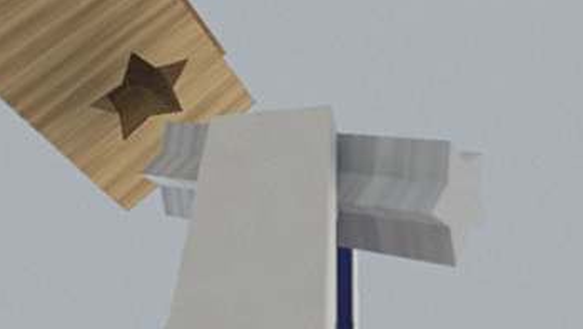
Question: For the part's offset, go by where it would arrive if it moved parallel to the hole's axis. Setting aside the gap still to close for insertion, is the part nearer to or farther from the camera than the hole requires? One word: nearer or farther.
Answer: farther
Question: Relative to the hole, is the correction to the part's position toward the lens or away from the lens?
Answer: Toward the lens
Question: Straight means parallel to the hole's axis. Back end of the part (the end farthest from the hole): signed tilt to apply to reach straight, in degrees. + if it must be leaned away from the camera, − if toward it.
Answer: 15°
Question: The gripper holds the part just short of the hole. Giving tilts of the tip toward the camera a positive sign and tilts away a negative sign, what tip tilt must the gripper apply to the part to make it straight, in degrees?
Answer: +15°
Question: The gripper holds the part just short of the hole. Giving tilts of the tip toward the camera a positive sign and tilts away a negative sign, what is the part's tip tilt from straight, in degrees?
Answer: -15°
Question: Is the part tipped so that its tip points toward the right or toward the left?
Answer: Its tip points toward the left.
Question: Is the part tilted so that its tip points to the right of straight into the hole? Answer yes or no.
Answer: no
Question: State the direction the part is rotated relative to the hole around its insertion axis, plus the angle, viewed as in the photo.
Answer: clockwise, 11°
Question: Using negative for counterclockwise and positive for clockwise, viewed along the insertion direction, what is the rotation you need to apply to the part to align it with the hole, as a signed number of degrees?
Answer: -11°
